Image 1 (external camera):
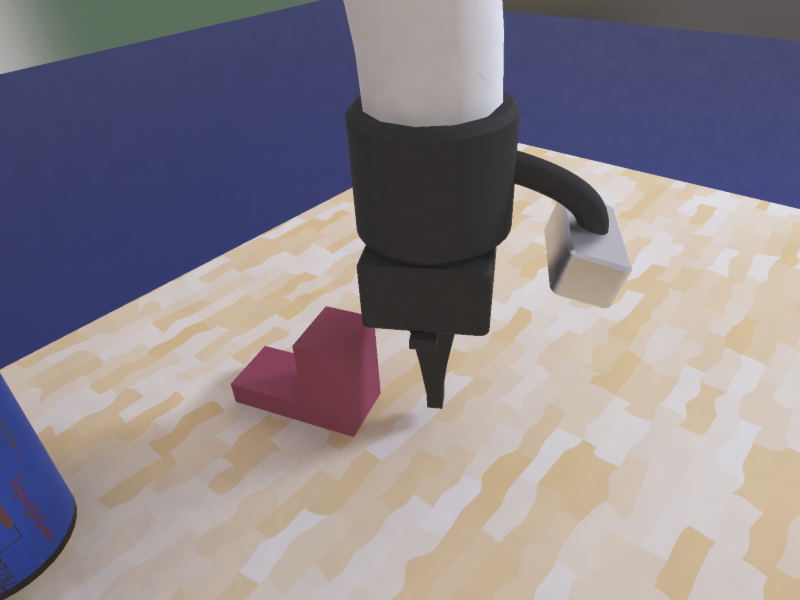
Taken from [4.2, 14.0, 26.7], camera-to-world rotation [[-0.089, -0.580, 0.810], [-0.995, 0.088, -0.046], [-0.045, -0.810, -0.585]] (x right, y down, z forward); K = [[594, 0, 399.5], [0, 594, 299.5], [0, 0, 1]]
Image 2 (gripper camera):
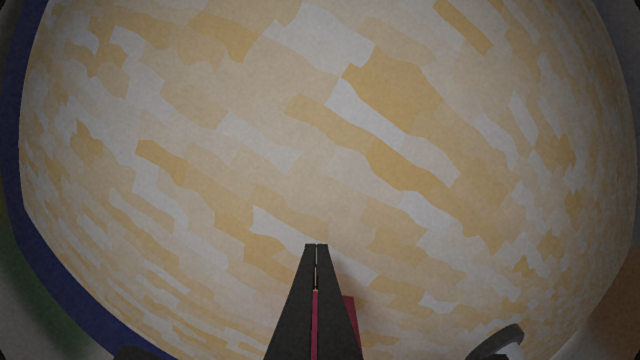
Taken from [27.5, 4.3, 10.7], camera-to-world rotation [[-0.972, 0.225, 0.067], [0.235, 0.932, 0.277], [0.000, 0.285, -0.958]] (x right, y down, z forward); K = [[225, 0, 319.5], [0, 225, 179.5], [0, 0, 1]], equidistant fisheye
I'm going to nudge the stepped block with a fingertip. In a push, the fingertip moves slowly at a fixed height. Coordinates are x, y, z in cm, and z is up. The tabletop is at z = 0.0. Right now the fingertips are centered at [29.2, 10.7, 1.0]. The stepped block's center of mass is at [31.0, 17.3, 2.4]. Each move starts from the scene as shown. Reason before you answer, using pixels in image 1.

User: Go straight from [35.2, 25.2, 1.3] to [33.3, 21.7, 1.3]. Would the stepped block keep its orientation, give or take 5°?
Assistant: Center of mass: [322, 374]
Path: [206, 354] to [256, 368]
The line of the push goes through the center of mass.
That leaves almost no lever to turn it.
Answer: Yes.

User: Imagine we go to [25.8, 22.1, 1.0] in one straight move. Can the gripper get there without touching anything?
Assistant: Path of the gripper's tip: [435, 401] to [235, 467]
Height above the table: 1.0 cm to 1.0 cm
After 3.9 cm, a finger hits the stepped block at [355, 341].
Answer: No

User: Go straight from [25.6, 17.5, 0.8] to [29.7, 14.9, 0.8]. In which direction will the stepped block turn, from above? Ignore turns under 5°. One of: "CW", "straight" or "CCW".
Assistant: Center of mass: [322, 374]
Path: [321, 464] to [365, 405]
Looking along the push, its line passes 2.7 cm right of the center of mass.
Pushing on the right turns it counterclockwise.
Answer: CCW

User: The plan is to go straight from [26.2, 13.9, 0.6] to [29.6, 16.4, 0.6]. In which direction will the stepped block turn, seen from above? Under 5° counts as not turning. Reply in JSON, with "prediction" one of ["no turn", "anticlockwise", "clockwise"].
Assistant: Center of mass: [322, 374]
Path: [386, 451] to [341, 411]
Looking along the push, its line passes 0.1 cm left of the center of mass.
That leaves almost no lever to turn it.
Answer: {"prediction": "no turn"}
